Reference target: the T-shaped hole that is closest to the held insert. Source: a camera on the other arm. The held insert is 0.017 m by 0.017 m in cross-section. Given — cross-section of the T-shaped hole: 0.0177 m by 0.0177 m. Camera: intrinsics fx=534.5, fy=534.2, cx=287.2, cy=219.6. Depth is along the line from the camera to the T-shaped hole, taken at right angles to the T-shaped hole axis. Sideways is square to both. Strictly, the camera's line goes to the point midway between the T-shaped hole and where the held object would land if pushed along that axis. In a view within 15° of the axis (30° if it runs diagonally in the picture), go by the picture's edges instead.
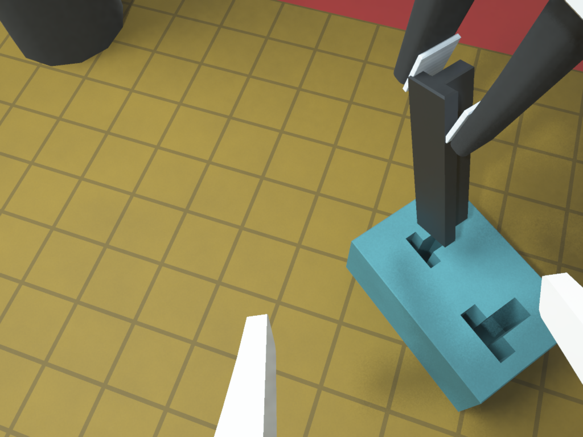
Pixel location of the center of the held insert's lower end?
x=446, y=225

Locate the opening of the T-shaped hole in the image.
x=432, y=243

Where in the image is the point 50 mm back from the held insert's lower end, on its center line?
x=446, y=136

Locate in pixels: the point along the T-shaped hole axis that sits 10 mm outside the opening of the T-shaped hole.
x=437, y=234

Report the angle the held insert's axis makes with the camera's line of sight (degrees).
39 degrees

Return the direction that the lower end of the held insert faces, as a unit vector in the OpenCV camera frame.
[0.22, 0.63, 0.74]

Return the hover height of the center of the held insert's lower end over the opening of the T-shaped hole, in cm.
2.20 cm

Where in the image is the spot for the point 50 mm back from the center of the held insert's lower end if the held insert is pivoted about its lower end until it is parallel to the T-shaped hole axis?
x=482, y=164

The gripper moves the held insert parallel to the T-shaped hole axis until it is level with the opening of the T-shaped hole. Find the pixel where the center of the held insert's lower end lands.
x=434, y=245

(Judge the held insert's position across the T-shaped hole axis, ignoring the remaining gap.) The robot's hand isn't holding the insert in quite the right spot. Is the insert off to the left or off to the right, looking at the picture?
It's off to the right.

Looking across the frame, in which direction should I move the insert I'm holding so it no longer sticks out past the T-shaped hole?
To the left.

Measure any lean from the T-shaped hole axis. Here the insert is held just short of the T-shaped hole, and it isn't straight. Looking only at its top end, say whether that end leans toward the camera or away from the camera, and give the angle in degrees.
Away from the camera, 7°

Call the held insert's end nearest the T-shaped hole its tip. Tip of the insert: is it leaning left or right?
Right.

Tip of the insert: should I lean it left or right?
Left.

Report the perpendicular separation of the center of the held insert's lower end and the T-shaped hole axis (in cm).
0.14 cm
